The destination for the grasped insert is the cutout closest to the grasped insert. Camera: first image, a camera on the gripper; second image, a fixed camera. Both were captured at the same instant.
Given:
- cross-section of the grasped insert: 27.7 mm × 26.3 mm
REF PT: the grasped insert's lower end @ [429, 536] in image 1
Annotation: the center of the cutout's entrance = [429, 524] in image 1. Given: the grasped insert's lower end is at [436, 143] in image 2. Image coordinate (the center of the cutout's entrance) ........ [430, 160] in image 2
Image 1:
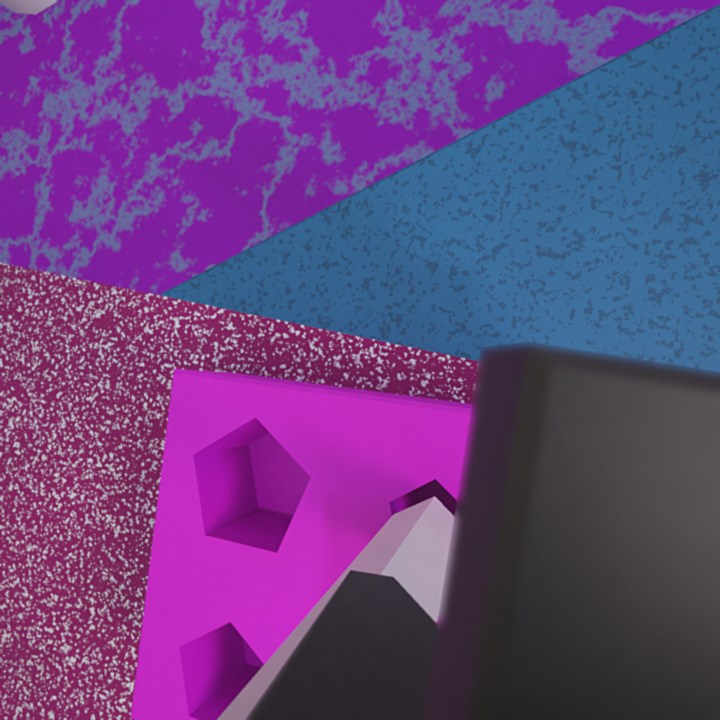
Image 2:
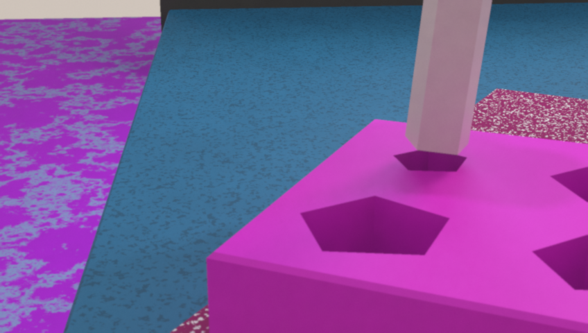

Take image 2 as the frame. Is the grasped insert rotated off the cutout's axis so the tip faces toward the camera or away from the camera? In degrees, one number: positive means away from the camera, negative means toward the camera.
1.3
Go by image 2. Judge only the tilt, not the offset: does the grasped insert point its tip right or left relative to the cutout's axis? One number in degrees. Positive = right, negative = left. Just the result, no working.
-5.2
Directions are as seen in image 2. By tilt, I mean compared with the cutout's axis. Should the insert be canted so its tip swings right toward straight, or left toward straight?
Right
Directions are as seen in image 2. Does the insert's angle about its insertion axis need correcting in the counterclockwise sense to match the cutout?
Yes.
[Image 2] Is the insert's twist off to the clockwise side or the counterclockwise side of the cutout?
clockwise
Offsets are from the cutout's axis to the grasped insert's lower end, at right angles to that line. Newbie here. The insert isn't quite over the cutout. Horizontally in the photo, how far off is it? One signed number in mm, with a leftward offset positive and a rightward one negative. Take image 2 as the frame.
-2.2 mm
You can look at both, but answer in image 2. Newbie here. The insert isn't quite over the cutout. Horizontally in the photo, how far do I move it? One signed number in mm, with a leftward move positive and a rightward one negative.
+2.2 mm
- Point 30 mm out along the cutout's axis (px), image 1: [412, 546]
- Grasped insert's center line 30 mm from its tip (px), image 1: [409, 570]
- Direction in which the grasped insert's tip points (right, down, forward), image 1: [0.32, -0.04, 0.95]
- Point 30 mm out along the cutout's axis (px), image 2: [434, 93]
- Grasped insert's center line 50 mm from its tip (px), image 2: [453, 29]
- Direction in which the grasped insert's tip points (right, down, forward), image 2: [-0.08, 0.93, 0.37]
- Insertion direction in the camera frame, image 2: [0.00, 0.94, 0.34]
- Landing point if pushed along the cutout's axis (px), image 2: [435, 159]
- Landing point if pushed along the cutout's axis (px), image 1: [433, 530]
